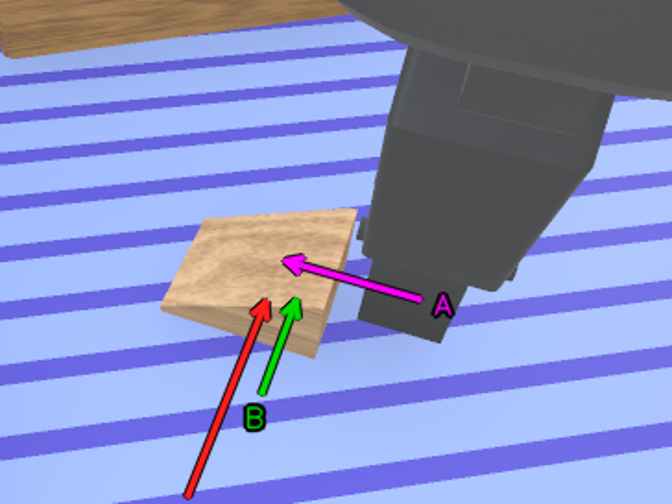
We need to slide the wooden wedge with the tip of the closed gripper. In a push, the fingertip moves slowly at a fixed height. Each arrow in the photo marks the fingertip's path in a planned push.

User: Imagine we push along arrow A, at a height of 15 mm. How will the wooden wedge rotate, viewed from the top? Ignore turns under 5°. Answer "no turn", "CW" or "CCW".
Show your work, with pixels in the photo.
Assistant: The push goes from (419, 299) to (286, 261).
In the photo, it goes mostly left.
The center of mass is at (276, 275). Projected to the push's height, it's at (277, 259).
The push's line passes through the center of mass.
Pushing left, through the center of mass, slides it with almost no turn.
Answer: no turn
